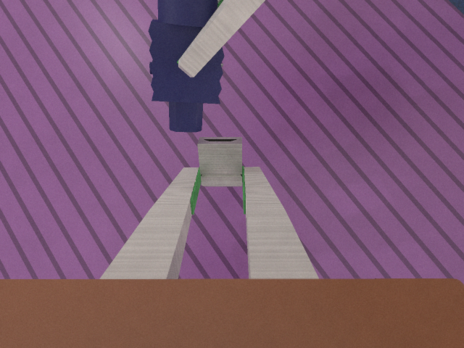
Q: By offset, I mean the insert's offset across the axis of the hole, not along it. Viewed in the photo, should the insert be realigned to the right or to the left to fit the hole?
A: Right
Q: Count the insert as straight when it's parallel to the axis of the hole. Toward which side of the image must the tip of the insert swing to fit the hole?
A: Right
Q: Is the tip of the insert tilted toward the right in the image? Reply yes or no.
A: no
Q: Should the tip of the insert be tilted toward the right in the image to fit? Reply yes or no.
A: yes
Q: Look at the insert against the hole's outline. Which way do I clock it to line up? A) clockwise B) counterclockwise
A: A
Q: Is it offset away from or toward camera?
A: Away
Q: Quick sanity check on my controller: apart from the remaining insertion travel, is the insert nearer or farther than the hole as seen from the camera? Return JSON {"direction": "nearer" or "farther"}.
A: {"direction": "farther"}
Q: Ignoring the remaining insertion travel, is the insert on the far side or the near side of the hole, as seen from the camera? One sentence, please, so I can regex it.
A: It is on the far side.
